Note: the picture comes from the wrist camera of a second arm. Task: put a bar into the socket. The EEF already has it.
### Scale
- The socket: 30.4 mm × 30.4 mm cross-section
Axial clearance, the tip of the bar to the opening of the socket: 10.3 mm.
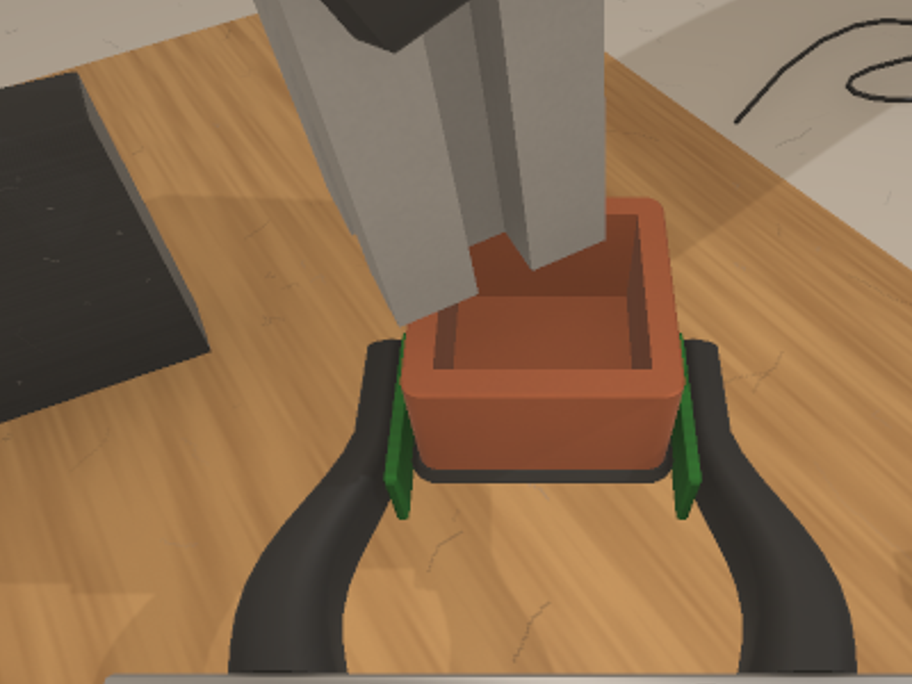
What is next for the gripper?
Swing the bar's back end 4 degrees to the right, pivoting on its tip. Roll it 27 degrees clockwise, as seen from its back end. Shift the bar 0.0112 m to the right and 0.0054 m nearer to the camera. Then slide it straight in.

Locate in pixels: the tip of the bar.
(460, 213)

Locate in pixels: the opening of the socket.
(542, 286)

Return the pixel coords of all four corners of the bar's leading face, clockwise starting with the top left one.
(327, 188), (510, 119), (605, 239), (399, 327)

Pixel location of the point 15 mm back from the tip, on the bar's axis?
(440, 123)

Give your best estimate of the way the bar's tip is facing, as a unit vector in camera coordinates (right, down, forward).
[0.07, 0.55, 0.83]

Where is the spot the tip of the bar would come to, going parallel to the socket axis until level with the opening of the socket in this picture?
(466, 263)

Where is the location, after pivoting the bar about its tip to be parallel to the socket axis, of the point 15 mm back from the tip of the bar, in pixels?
(449, 123)
